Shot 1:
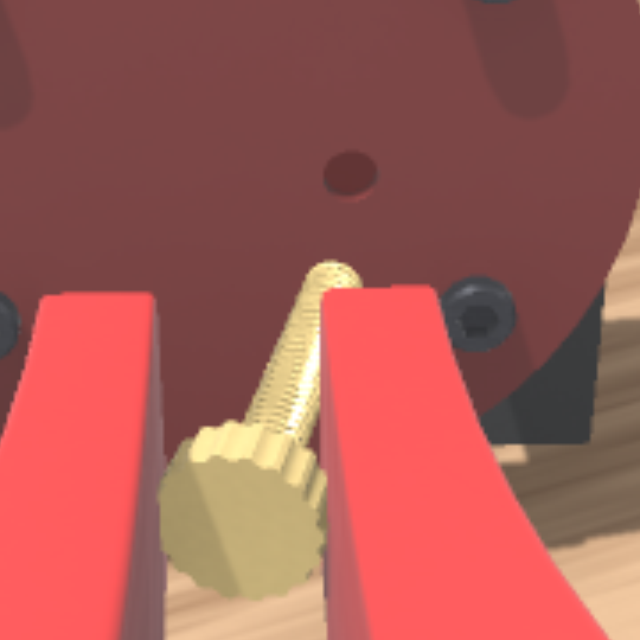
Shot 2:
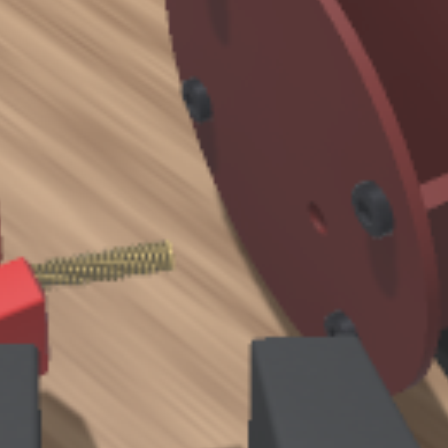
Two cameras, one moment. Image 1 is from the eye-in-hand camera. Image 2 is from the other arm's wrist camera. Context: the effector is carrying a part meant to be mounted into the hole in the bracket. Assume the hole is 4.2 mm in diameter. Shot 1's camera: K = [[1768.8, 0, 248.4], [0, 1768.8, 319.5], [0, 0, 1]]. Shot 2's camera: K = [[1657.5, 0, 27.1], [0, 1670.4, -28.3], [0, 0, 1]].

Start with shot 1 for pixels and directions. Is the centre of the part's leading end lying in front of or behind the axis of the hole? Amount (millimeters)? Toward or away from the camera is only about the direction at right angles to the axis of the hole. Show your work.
Shot 1: tip at (334, 286), hole at (350, 176)
Shot 2: tip at (171, 254), hole at (317, 217)
Let g be the gap along the axis, d the offset away from shot 1's camera, and s the offset to the right in shot 1
s ≈ -2.2 mm
In shot 1 it looks 7.0 mm out along the axis: 0.44 g + 0.9 d + 0.02 s = 7.0
In shot 2 it looks 17.6 mm out along the axis: 0.94 g + 0.28 d - 0.19 s = 17.6
Solving: g = 18.7 mm, d = -1.3 mm
Answer: in front, 1.3 mm
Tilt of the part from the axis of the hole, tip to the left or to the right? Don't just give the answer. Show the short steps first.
Tip at (334, 286)
20 mm back along its center line: (266, 455)
If it were straight, that would be at (354, 459)
The difference has a component of 86.8 px to the left
At about 17.63 px/mm, that's 86.8 / 17.63 = 4.9 mm
Its tail end leans asin(4.9 / 20) = 14° that way, so its tip points to the right
Answer: right
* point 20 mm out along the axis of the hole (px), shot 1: (370, 308)
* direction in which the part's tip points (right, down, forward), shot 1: [0.23, -0.50, 0.84]
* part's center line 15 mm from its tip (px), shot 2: (47, 274)
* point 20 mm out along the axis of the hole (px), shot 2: (169, 279)
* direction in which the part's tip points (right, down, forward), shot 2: [0.99, -0.14, 0.08]
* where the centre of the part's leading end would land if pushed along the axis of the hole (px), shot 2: (308, 198)
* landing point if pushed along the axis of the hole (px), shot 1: (320, 165)
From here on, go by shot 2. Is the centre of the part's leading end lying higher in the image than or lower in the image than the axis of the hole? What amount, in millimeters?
higher, 2.5 mm
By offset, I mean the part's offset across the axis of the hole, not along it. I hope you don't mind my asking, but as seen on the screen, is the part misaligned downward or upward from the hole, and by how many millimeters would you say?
Upward, 2.5 mm
